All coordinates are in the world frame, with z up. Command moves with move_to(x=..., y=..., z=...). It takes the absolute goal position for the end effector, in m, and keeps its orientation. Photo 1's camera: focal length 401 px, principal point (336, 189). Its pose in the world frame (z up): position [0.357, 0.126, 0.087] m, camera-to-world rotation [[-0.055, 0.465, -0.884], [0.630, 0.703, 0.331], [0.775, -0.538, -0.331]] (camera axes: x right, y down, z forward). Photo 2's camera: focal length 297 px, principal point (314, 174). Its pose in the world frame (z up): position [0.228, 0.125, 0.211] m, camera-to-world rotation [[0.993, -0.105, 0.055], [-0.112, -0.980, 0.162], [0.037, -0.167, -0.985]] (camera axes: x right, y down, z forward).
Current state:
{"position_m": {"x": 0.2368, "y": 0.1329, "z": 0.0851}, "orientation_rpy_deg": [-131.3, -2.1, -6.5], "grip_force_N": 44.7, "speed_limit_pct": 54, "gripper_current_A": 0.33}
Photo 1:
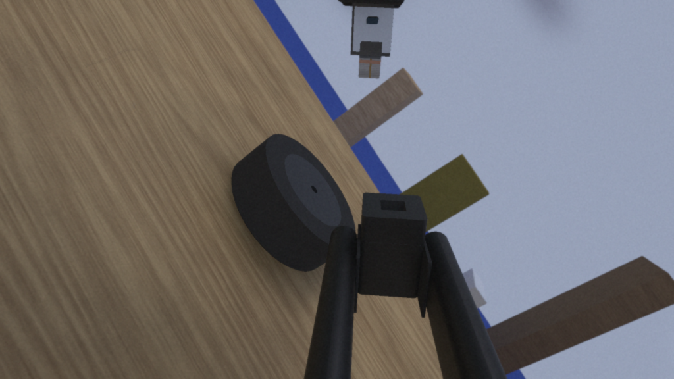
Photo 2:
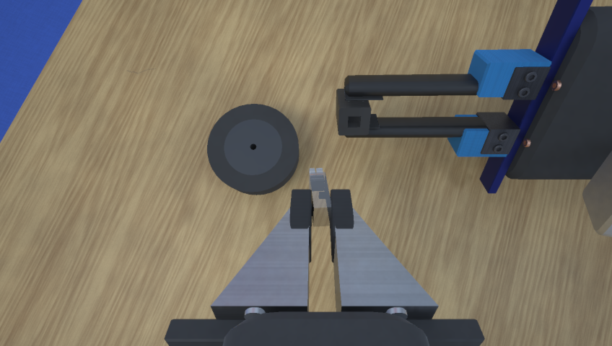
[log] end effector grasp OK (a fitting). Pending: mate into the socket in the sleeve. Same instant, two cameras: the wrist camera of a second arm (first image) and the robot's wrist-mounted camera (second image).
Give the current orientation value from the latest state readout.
[-131.3, -2.1, -6.5]
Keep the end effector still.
move_to(x=0.2368, y=0.1329, z=0.0851)
